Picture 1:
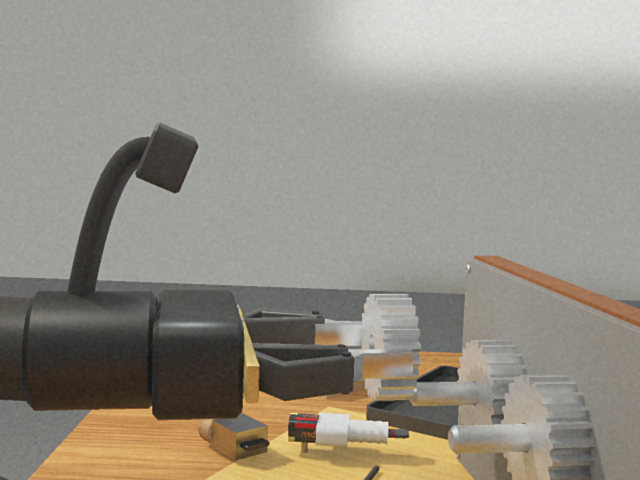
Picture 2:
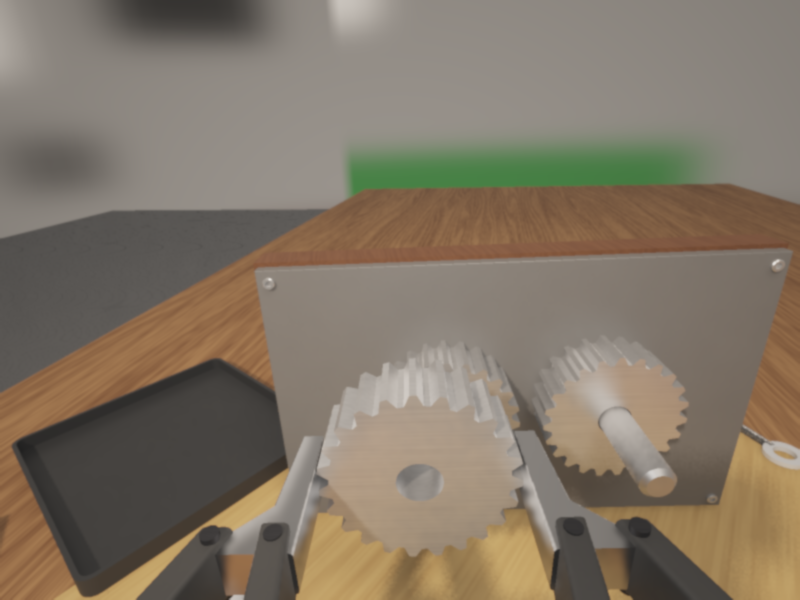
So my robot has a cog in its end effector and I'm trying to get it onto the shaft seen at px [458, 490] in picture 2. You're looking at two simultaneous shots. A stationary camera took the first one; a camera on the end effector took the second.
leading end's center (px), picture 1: (405, 346)
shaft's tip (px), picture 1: (411, 394)
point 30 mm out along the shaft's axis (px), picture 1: (358, 395)
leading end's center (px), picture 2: (418, 437)
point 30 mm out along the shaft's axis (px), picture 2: (469, 570)
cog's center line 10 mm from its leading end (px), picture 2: (418, 458)
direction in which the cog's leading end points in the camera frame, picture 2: [0.02, -0.37, 0.93]
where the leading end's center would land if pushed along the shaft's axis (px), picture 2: (418, 436)
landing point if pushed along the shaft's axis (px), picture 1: (406, 346)

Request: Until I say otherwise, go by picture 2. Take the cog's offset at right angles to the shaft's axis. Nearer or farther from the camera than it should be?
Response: nearer

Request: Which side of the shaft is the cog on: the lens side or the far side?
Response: the lens side
